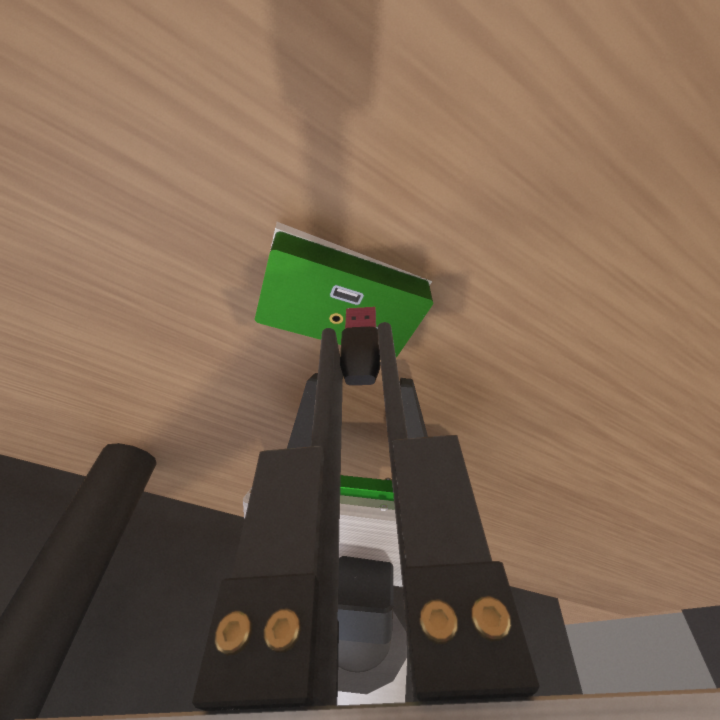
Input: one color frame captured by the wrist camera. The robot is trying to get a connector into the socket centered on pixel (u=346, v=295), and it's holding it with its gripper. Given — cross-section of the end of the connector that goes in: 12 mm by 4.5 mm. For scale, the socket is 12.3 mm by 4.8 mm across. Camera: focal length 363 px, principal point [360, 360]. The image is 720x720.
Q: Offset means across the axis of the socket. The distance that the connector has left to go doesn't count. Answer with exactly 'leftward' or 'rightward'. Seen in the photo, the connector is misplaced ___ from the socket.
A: rightward

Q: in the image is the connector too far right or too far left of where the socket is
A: too far right

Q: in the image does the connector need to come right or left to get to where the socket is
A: left

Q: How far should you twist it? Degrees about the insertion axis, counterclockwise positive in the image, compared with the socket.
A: -27

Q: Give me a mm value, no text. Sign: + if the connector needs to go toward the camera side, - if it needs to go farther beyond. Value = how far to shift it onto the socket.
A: -7.3

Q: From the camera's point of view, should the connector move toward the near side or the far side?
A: Toward the far side.

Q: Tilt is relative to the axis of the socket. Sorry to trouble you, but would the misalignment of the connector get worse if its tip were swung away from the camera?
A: No

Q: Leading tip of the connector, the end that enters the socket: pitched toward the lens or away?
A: Toward the lens

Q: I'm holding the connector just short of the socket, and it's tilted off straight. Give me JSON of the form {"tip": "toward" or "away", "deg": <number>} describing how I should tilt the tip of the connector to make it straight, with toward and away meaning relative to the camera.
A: {"tip": "away", "deg": 8}
